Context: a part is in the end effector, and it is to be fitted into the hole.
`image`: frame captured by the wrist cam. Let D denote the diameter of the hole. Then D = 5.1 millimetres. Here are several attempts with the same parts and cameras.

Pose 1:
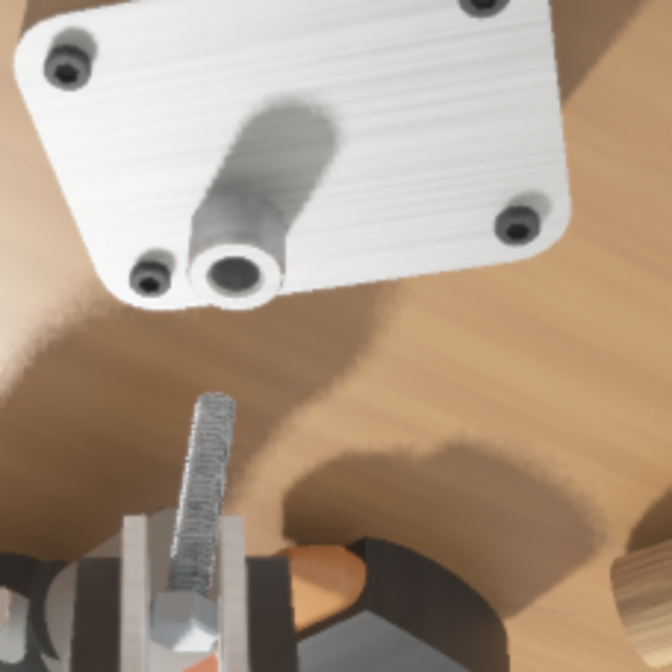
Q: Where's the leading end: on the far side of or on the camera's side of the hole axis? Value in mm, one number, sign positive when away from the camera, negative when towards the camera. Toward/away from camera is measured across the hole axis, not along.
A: 2.5
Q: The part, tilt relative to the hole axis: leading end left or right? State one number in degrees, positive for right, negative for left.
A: 4
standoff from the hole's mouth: 14.9 mm

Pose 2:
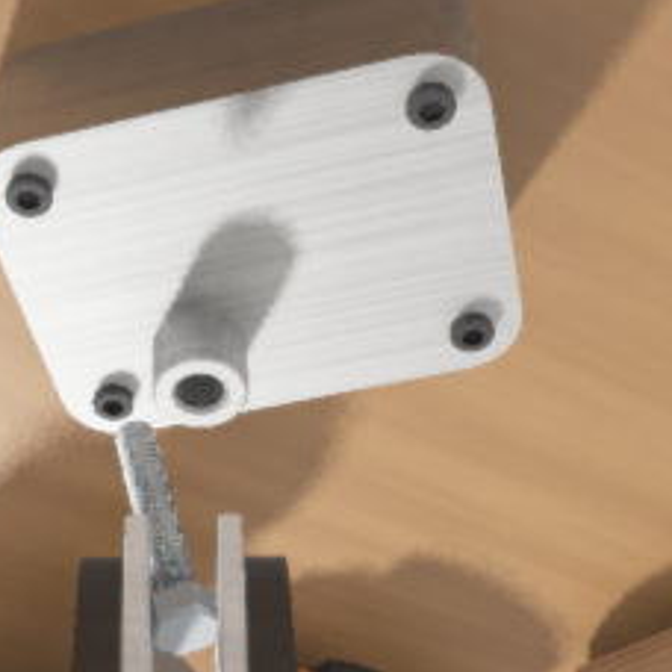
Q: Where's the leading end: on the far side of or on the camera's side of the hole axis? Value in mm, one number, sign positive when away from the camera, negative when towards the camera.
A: -1.9
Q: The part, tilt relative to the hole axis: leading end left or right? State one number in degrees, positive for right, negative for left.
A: -11
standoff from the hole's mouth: 7.6 mm

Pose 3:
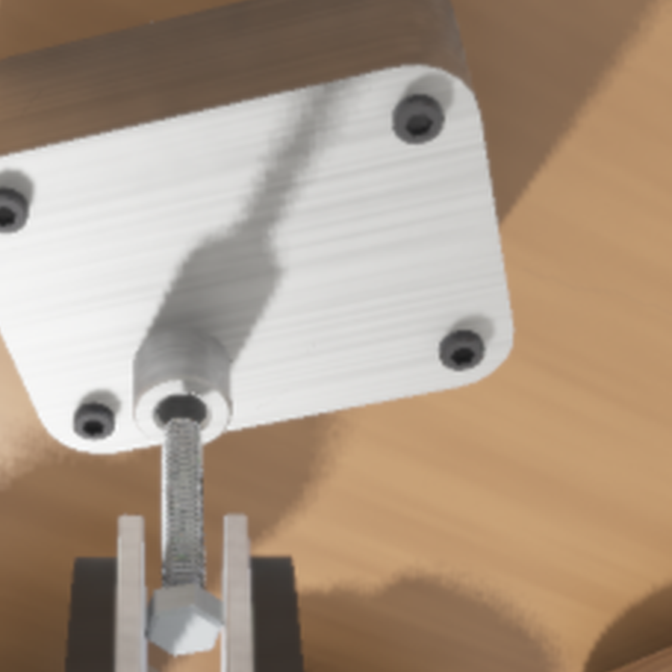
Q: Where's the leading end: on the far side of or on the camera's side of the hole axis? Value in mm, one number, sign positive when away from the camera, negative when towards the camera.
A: 0.0
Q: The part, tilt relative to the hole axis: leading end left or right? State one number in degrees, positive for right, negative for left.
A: 0
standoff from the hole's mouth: 2.4 mm

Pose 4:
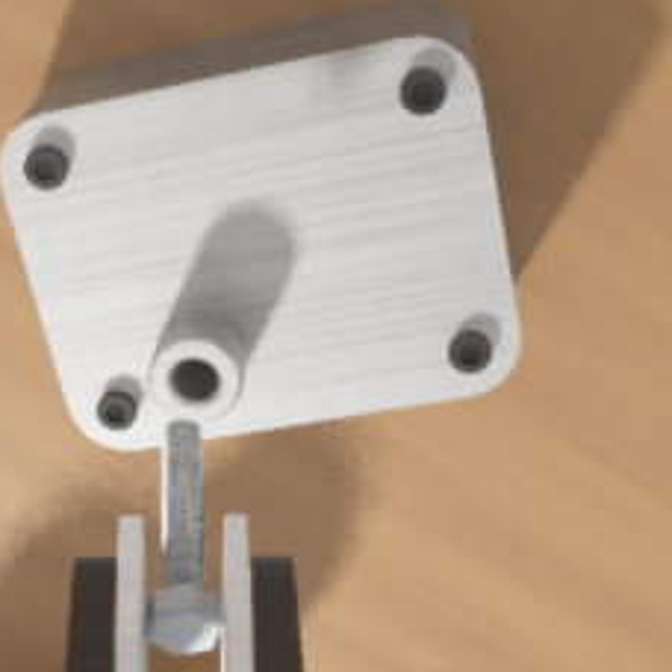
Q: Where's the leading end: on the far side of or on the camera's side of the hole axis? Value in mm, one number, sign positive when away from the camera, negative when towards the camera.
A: 0.2
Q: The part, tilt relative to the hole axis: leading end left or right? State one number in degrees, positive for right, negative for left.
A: -11
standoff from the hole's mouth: 10.8 mm

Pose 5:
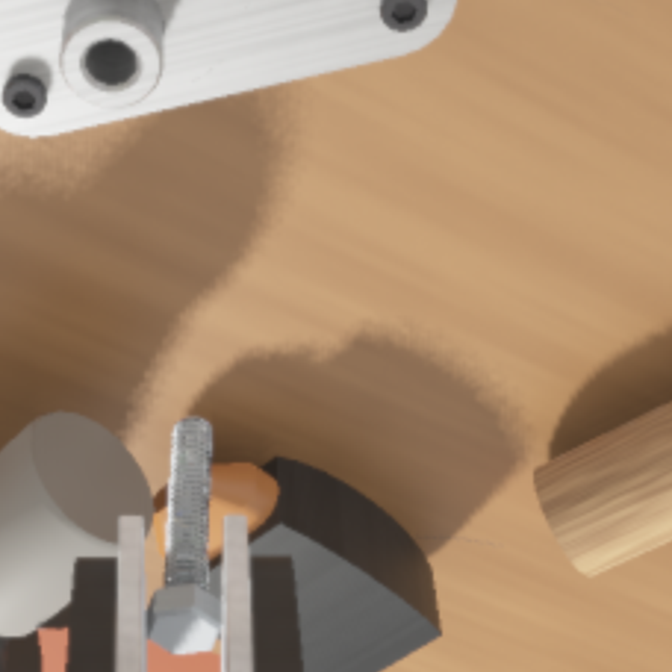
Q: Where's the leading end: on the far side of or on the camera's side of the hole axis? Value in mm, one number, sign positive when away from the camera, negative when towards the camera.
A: 28.4
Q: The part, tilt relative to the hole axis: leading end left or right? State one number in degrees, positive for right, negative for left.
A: 2
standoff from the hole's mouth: 20.9 mm

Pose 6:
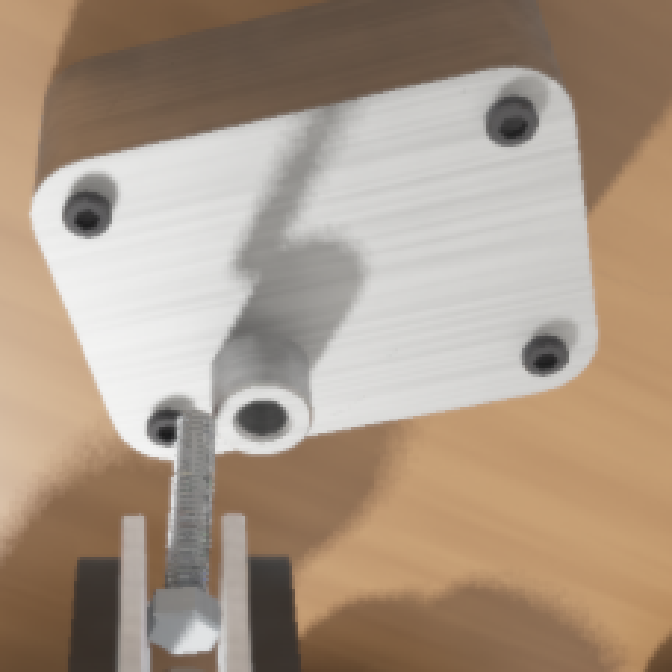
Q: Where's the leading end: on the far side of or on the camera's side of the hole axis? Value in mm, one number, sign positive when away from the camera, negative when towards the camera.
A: -0.7
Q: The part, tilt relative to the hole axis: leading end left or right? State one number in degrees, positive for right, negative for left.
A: 4
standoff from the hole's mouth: 0.3 mm

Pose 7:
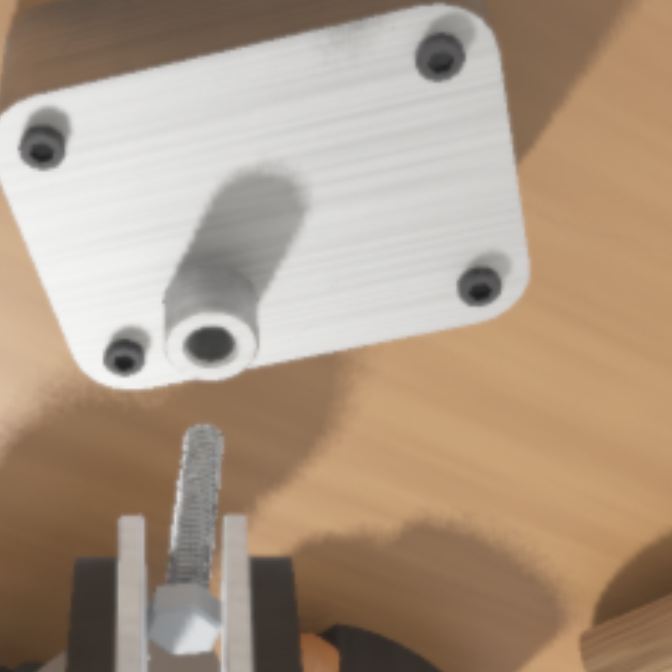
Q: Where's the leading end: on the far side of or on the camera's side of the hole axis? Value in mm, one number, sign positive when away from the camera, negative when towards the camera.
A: 1.3
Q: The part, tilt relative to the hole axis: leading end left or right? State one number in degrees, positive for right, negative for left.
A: 5
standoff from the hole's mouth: 12.0 mm

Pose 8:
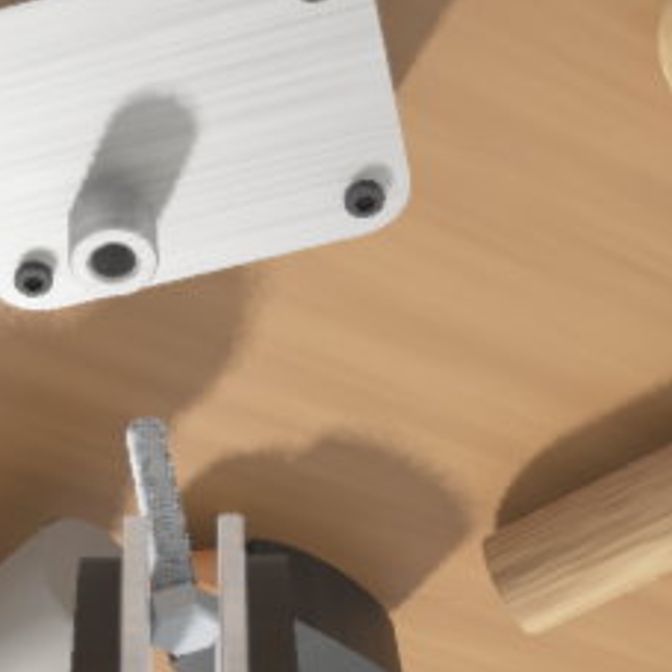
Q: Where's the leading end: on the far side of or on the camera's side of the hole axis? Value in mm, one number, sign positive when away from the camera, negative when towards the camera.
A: 0.0
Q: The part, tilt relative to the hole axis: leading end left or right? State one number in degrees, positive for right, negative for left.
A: -6
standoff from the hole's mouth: 26.0 mm
